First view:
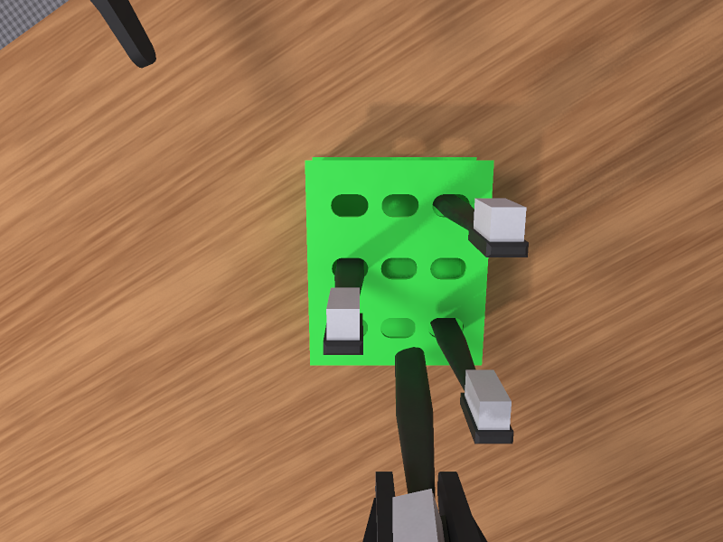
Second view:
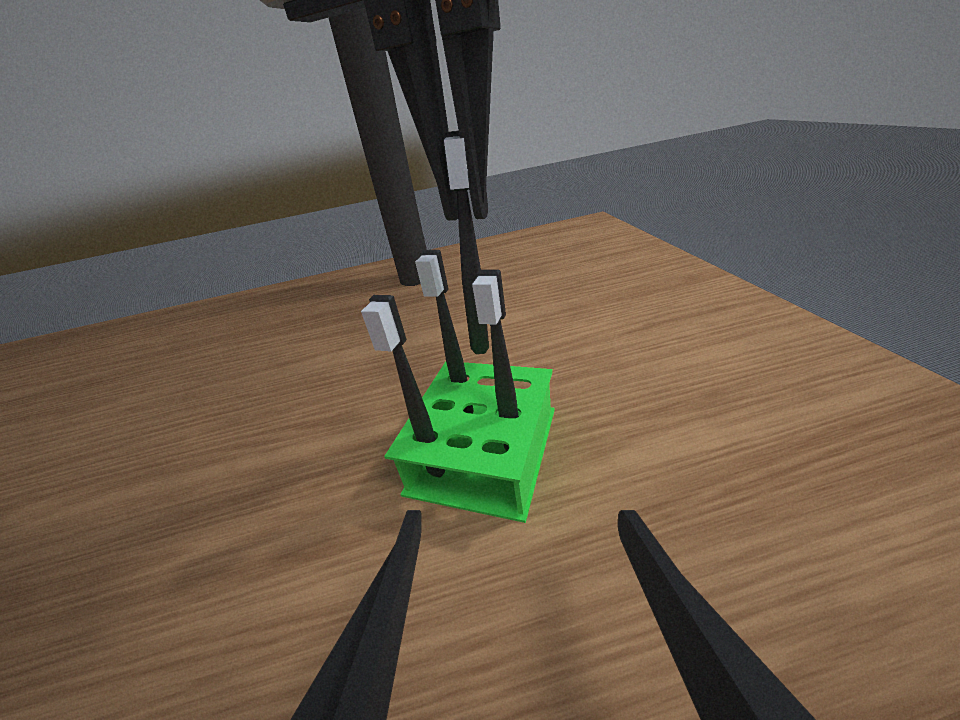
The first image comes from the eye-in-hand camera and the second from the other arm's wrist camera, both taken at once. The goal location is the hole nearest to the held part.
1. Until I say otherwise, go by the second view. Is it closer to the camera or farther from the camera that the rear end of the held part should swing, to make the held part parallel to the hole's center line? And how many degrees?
1° farther
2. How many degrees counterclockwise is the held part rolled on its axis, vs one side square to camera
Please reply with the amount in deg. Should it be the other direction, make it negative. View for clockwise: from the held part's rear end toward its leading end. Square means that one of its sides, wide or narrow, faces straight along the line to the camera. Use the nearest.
-5
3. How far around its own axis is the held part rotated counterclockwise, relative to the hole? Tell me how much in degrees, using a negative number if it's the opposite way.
17
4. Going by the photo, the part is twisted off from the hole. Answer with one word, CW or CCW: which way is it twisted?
CCW
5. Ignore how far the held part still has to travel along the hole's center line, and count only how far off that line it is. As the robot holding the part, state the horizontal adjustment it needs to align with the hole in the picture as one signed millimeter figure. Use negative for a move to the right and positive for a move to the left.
-1.8 mm
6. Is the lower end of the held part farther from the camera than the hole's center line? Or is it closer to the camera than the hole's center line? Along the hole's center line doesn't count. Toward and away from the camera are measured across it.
farther
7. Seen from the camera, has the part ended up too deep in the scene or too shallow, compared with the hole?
Too deep
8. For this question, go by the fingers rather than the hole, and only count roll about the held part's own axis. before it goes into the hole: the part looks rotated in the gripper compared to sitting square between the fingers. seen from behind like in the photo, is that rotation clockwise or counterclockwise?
counterclockwise
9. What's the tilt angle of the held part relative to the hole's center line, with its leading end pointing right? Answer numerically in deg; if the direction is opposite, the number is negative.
-3
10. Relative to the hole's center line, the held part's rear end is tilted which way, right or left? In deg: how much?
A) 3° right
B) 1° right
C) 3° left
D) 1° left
A
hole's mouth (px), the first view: (398, 328)
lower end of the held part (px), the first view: (409, 352)
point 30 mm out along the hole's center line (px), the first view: (403, 354)
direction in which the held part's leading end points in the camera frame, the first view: [0.05, -0.25, 0.97]
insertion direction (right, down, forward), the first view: [0.00, -0.25, 0.97]
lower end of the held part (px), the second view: (480, 352)
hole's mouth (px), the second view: (488, 380)
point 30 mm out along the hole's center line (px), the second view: (481, 343)
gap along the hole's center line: 20.9 mm
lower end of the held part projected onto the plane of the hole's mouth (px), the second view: (484, 377)
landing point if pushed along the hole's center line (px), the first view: (405, 333)
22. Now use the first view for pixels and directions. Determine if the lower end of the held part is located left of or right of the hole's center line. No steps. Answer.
right
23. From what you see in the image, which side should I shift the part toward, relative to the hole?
The left
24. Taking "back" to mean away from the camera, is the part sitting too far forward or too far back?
too far back
